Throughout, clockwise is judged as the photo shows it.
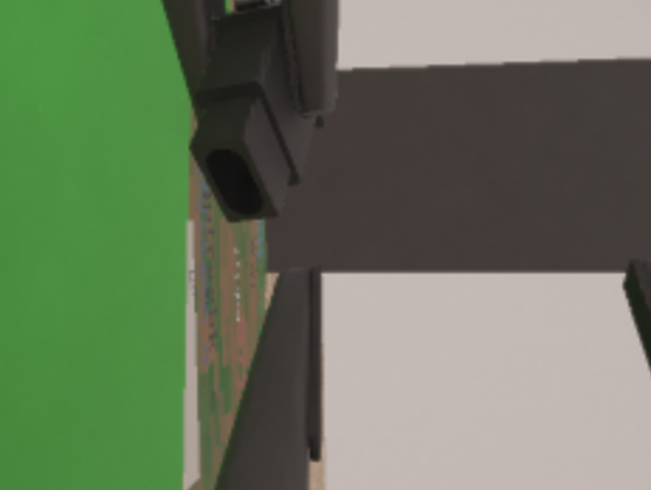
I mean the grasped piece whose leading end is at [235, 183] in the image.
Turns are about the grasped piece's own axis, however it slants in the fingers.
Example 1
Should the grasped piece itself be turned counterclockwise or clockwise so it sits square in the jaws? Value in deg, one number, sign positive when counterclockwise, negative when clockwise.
2
